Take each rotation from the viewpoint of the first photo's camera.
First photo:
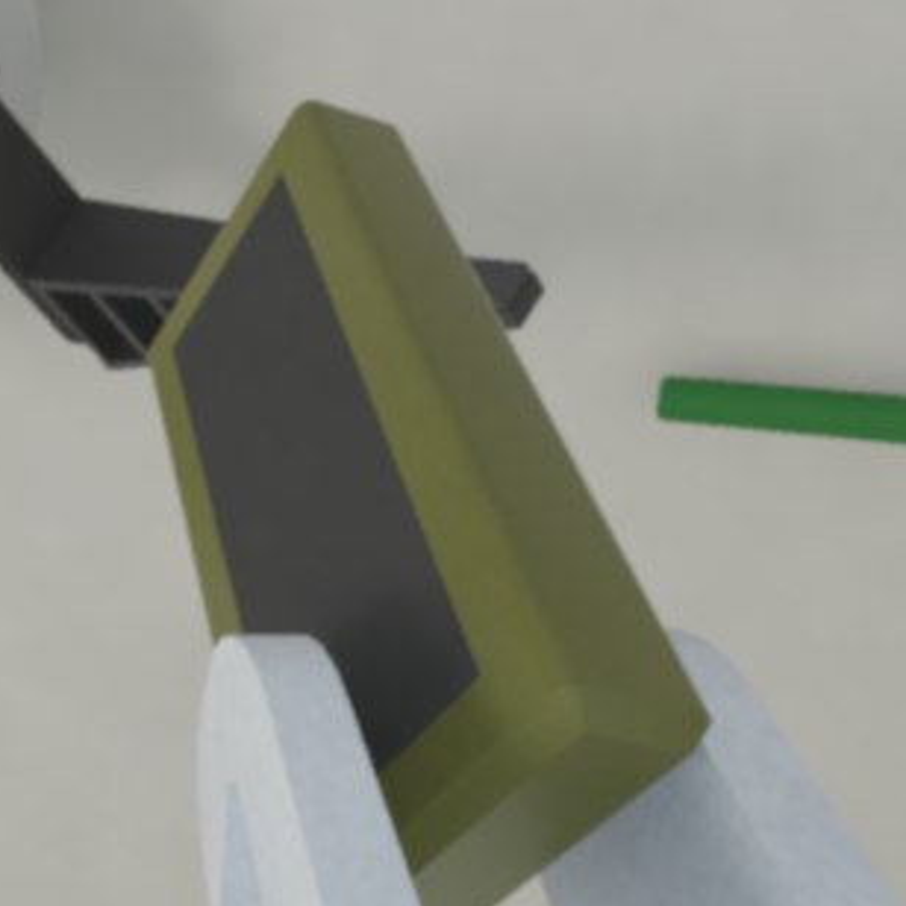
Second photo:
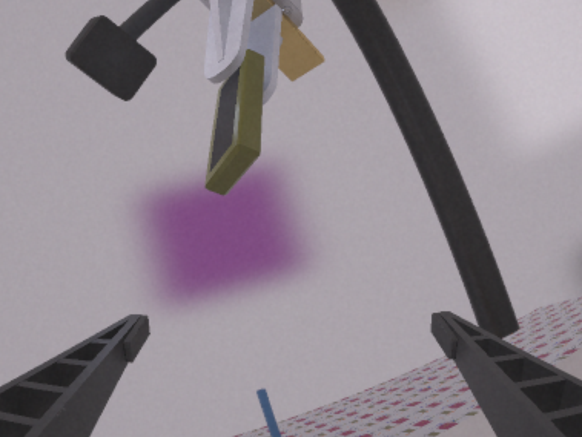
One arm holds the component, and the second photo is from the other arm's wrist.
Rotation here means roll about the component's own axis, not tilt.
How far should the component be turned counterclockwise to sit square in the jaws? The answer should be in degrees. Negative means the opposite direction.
+20
